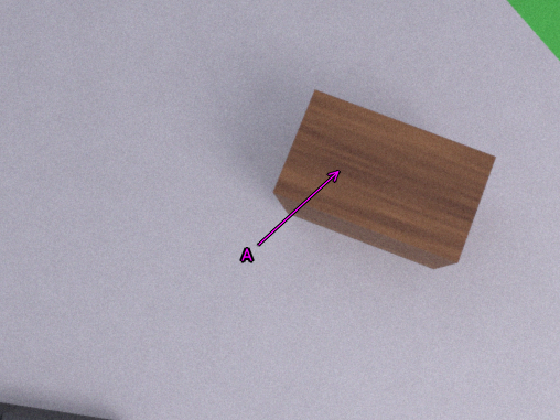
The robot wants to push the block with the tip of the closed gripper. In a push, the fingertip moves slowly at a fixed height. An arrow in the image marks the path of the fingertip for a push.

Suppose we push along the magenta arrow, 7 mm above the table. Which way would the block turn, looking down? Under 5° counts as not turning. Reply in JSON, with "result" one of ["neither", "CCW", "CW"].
{"result": "CW"}
